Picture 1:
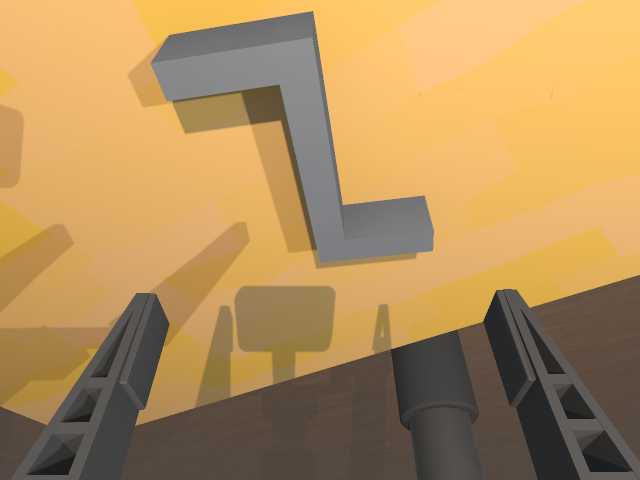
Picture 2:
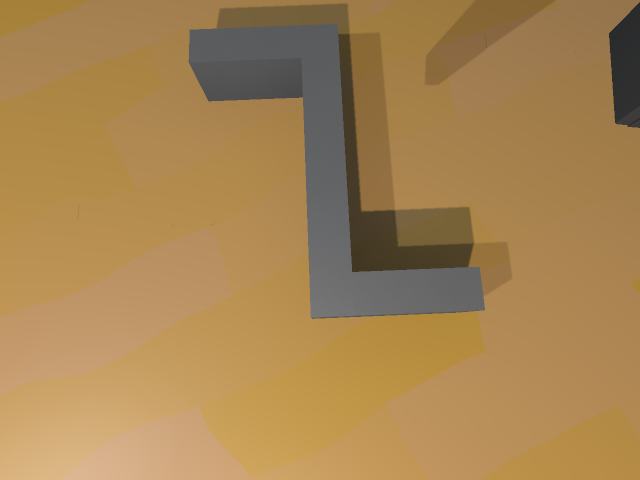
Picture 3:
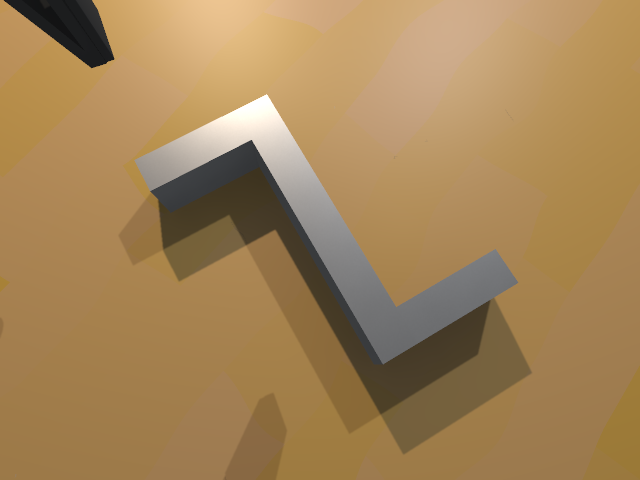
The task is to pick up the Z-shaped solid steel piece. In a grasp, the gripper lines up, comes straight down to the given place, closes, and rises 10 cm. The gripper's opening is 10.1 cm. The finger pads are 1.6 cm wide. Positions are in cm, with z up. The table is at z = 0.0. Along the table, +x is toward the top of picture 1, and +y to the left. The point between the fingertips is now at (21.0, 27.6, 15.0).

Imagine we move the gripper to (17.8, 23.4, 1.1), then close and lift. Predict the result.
A finger hits the Z-shaped solid steel piece on the way in.

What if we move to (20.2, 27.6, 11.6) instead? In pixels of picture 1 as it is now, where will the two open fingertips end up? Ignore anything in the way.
(191, 250) and (458, 247)

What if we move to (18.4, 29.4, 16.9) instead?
(112, 403) and (425, 401)

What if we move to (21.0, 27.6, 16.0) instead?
(154, 337) and (498, 334)

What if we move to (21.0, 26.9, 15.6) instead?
(180, 324) and (516, 321)

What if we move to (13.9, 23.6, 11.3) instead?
(301, 334) and (510, 332)

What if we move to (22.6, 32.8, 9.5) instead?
(52, 164) and (321, 161)
